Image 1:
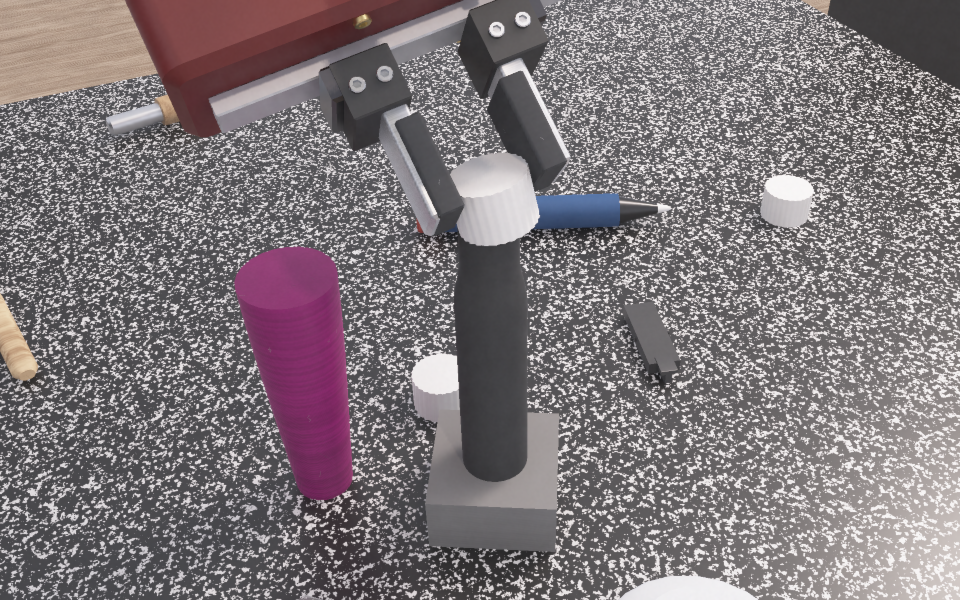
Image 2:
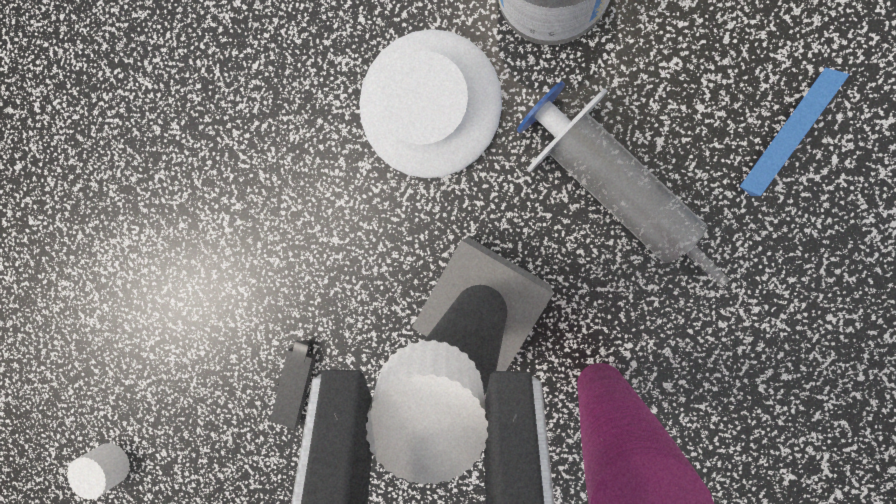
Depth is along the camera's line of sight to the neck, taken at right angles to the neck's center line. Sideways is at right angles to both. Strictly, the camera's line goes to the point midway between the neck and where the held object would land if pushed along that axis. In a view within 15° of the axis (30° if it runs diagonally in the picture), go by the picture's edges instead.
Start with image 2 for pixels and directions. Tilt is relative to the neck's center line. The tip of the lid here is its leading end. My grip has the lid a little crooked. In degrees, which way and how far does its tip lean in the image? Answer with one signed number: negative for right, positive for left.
12°

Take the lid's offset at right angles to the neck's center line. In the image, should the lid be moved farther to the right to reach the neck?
Yes

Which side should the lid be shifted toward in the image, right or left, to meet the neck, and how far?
Right, 3.1 mm

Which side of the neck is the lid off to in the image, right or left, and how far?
Left, 3.1 mm

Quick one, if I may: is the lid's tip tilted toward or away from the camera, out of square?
Toward

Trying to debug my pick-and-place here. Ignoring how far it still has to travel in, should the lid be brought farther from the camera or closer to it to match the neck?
Farther

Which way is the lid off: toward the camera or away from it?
Toward the camera, 3.5 mm.

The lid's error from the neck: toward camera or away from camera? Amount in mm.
Toward camera, 3.5 mm.
